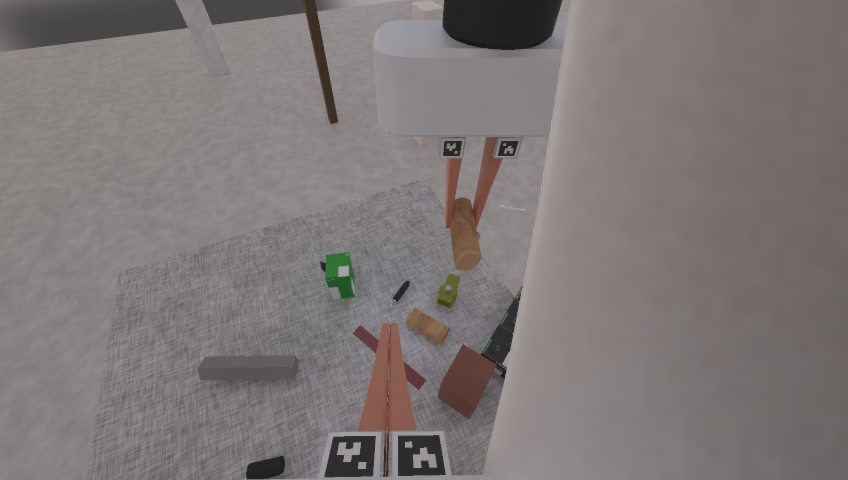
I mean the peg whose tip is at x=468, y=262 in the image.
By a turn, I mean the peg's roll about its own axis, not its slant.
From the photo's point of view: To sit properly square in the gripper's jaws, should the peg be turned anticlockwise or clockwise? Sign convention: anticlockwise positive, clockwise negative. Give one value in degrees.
11
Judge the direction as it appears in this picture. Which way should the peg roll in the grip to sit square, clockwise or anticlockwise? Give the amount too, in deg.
11° anticlockwise
